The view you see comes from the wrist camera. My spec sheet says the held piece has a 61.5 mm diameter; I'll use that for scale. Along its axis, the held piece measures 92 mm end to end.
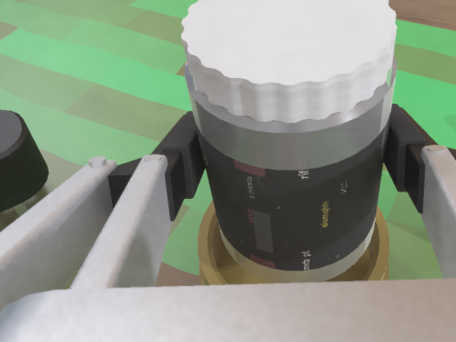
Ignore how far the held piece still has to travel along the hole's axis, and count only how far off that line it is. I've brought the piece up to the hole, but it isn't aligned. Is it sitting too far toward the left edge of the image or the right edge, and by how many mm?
The right edge, 1.5 mm

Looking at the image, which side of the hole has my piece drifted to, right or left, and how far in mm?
Right, 1.5 mm
